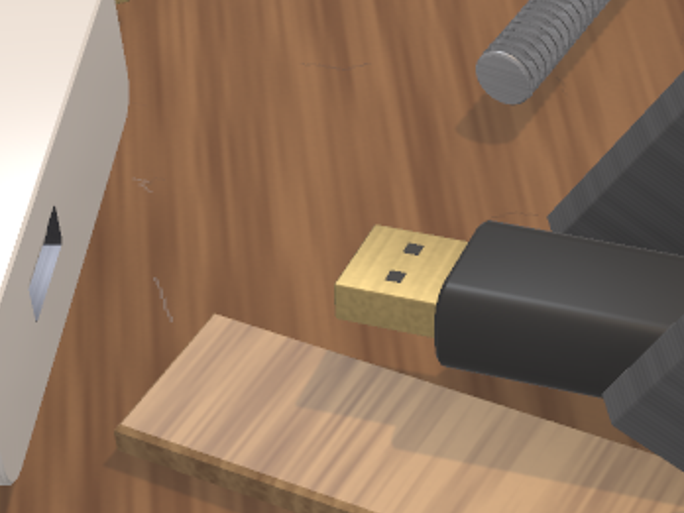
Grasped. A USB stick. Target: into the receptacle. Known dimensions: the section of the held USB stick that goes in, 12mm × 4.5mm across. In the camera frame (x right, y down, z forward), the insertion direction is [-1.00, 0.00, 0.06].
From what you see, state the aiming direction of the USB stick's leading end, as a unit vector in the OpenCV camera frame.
[-0.95, -0.16, 0.25]
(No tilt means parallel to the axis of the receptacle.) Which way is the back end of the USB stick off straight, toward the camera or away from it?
Toward the camera, by 11°.
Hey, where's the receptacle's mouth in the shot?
(45, 263)
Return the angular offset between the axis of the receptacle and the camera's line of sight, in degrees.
75°
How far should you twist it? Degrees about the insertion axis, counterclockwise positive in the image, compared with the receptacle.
+7
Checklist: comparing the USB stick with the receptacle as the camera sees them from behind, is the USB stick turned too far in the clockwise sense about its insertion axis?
Yes
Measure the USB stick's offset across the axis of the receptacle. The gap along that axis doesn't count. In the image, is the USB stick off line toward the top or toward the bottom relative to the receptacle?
Toward the bottom
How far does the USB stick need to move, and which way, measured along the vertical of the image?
1 mm toward the top
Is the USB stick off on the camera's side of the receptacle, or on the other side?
the other side
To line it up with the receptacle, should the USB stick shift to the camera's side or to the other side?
the camera's side
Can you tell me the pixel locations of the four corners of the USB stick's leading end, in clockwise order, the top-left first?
(374, 222), (375, 257), (334, 319), (332, 284)
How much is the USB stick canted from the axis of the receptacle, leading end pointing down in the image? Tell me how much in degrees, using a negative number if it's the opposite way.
-10
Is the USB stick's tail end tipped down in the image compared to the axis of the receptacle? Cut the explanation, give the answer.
yes
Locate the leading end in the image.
(354, 270)
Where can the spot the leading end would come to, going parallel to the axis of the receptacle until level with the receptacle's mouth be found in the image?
(80, 269)
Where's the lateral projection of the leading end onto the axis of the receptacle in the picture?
(335, 264)
